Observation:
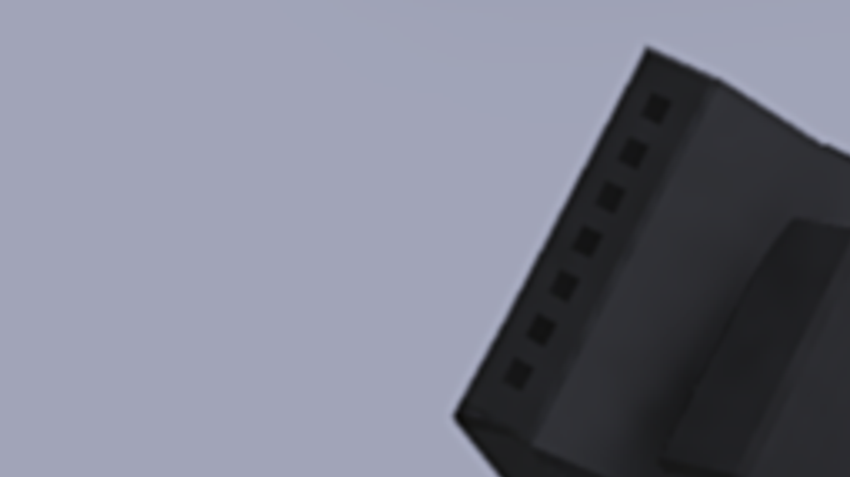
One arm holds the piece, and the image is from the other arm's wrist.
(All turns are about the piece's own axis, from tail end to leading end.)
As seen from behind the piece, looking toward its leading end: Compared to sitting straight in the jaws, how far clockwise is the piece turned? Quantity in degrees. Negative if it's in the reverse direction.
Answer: -14
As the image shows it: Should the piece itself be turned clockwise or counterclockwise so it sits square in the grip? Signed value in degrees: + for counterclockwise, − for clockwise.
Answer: 14
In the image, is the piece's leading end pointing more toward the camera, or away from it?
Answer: toward
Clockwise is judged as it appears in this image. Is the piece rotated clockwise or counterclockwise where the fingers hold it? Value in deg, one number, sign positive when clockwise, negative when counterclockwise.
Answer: 14
